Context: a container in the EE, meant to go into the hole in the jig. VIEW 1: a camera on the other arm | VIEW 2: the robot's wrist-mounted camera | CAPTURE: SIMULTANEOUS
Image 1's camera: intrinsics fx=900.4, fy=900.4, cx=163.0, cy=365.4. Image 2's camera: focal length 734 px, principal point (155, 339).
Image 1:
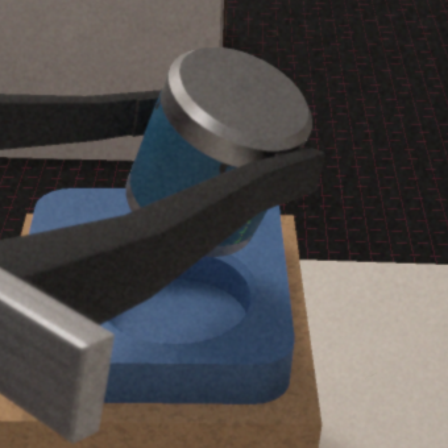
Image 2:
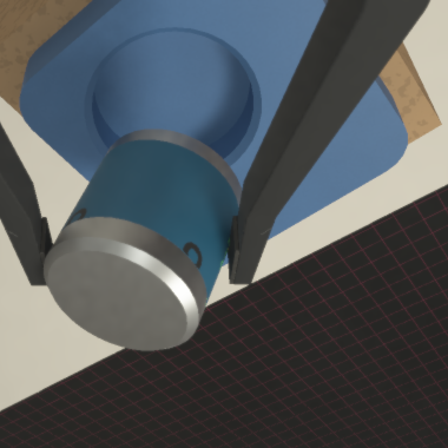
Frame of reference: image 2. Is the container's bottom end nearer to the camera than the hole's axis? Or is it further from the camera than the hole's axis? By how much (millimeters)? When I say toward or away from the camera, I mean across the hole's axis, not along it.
further, 5.8 mm
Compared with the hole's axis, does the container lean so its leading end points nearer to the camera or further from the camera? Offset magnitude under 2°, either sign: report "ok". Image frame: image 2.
nearer
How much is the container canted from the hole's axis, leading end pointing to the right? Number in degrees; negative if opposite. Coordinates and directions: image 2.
20
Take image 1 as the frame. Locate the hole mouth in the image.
(175, 289)
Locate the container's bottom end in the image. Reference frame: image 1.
(188, 211)
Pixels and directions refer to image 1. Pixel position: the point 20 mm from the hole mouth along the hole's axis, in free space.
(175, 231)
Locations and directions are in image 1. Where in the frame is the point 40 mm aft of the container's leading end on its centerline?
(243, 93)
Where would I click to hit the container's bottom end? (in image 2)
(174, 185)
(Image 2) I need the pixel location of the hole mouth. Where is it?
(172, 113)
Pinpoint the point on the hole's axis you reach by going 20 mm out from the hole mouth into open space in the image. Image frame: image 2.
(174, 157)
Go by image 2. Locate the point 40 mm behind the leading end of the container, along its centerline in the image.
(117, 302)
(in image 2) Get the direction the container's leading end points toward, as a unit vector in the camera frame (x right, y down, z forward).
[0.34, -0.77, 0.54]
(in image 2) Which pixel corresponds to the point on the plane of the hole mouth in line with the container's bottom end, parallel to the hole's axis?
(172, 132)
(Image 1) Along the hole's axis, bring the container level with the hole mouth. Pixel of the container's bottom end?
(188, 280)
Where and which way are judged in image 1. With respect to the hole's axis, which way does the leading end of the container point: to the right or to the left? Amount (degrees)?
left, 19°
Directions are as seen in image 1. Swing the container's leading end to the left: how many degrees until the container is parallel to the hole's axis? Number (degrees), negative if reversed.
-19
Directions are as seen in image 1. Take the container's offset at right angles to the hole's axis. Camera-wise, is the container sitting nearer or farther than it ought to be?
farther
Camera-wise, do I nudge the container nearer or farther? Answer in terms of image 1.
nearer
